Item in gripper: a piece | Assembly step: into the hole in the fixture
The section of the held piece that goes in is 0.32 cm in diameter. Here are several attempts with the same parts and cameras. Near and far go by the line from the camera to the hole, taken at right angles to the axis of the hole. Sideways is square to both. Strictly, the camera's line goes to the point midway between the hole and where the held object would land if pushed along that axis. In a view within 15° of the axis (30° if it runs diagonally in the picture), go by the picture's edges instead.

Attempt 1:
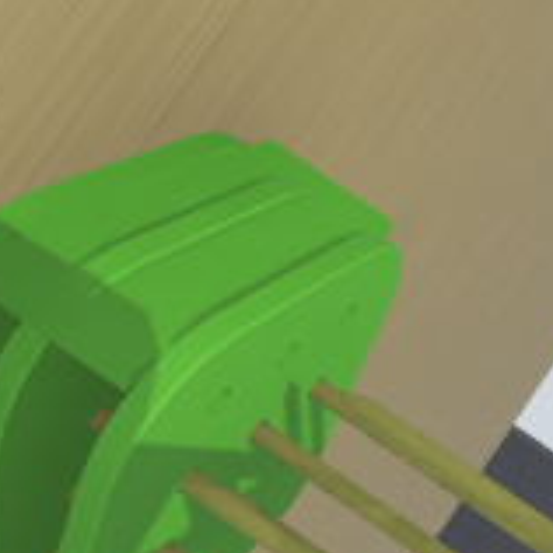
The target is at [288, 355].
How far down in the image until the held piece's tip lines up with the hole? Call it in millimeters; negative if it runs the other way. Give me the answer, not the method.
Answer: -0.1
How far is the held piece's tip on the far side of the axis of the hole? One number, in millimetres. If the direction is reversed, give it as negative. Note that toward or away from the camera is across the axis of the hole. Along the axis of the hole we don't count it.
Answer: 0.2
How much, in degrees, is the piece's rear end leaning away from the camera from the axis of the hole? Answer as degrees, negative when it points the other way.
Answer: 0
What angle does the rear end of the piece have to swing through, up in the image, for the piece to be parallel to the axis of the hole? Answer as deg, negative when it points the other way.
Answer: 0

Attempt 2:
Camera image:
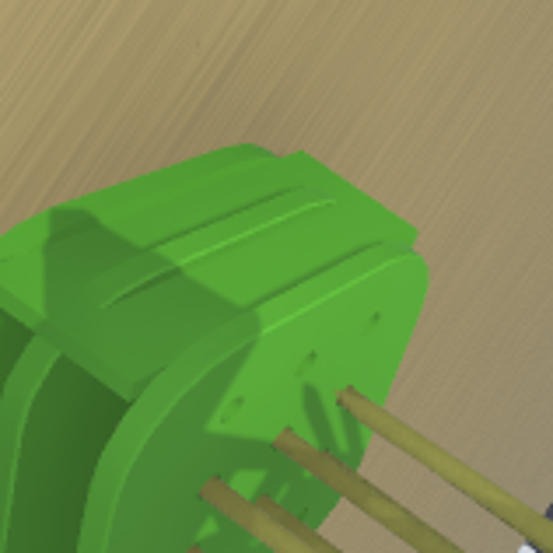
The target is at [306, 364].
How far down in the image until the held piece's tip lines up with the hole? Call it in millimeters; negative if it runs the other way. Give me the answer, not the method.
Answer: -0.6
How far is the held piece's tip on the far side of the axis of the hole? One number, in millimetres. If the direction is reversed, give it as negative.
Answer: -1.8
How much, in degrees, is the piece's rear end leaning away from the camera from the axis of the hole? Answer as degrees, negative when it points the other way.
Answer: 5
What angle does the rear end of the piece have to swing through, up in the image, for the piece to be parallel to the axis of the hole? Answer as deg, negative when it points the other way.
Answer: -2

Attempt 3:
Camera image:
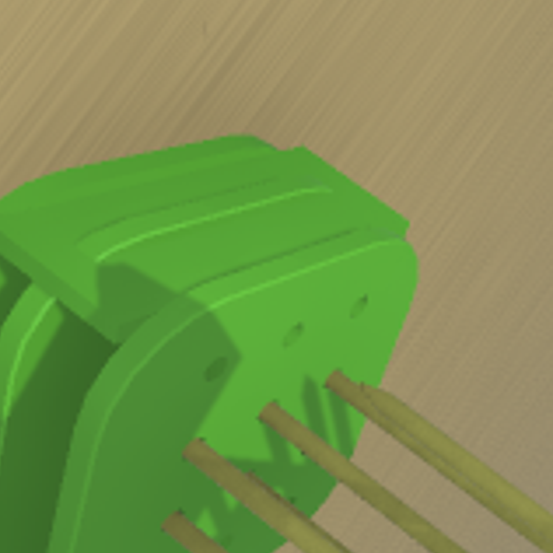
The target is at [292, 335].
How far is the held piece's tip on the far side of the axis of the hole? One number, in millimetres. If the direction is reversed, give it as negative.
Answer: 1.0
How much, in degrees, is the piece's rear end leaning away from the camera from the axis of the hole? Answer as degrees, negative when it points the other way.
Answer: 0
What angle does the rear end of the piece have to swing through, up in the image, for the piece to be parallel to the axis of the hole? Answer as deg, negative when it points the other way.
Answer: 0

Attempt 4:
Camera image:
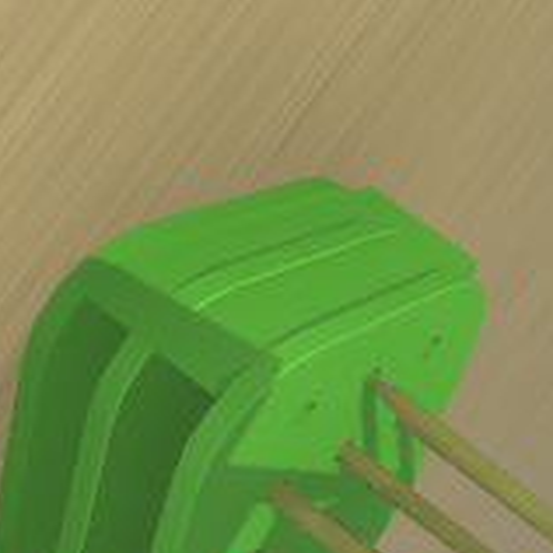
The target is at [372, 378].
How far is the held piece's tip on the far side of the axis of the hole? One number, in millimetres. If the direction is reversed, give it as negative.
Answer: -2.4
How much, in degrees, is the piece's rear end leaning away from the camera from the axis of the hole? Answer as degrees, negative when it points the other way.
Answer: -3
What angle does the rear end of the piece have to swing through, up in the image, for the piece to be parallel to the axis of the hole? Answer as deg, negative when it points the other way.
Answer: 2

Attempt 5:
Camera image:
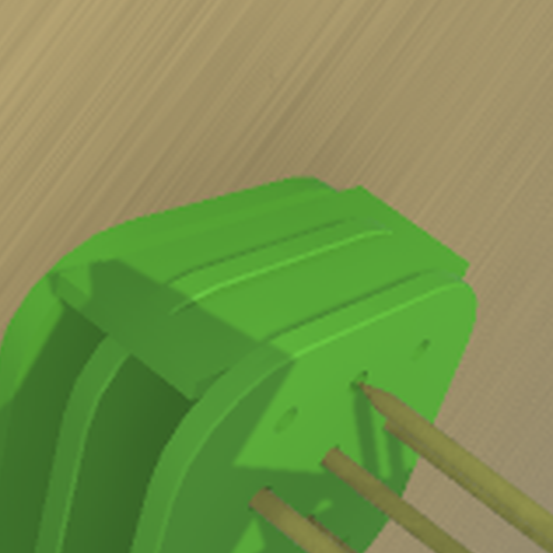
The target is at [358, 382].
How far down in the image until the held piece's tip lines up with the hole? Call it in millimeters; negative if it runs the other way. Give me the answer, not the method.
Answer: 0.0
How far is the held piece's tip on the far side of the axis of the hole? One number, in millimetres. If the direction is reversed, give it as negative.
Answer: 0.0
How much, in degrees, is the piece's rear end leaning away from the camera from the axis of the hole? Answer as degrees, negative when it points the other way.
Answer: 0
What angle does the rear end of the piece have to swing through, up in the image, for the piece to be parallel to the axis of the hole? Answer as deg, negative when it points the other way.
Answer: 0

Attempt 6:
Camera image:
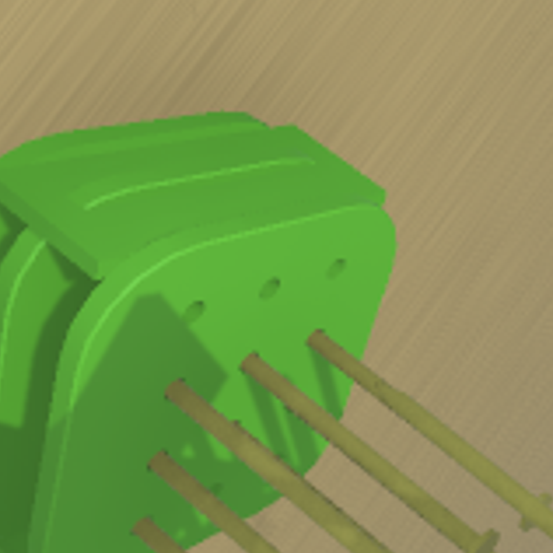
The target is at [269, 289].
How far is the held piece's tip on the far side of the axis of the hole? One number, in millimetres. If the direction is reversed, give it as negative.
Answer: -3.4
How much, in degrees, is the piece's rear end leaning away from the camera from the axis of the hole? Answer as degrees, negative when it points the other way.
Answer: -2

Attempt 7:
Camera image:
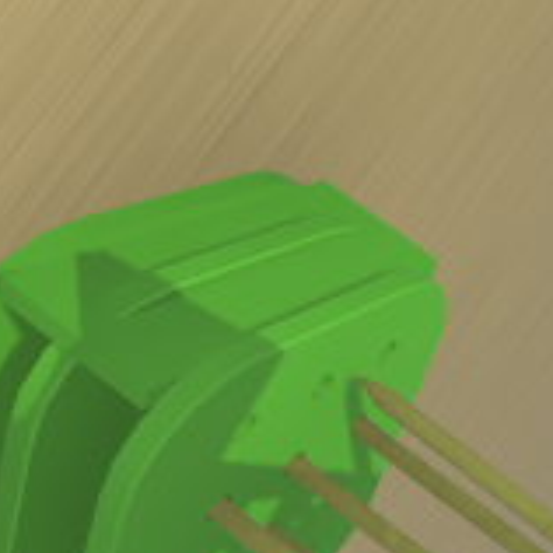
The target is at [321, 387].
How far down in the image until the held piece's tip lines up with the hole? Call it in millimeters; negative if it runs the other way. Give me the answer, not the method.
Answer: 4.0
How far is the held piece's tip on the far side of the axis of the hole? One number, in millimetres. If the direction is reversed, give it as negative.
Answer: 4.0
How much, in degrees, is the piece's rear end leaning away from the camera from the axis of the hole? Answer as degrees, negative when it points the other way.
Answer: 2
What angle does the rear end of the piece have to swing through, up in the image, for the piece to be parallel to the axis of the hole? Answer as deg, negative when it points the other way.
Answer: 1

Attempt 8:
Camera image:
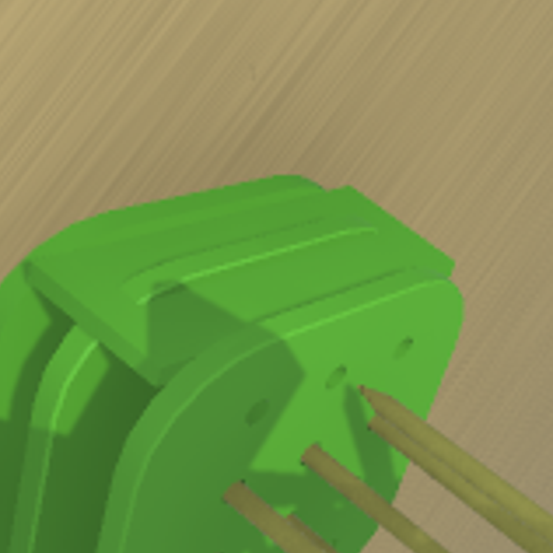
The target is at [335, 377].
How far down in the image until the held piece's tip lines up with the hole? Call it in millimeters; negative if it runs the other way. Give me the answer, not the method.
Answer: 1.0
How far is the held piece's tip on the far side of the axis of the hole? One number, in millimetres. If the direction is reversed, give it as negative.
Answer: 1.7
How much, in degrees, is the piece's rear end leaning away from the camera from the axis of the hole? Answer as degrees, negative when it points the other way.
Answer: 2
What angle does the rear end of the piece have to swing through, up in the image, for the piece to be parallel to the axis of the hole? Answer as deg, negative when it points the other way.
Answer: -1
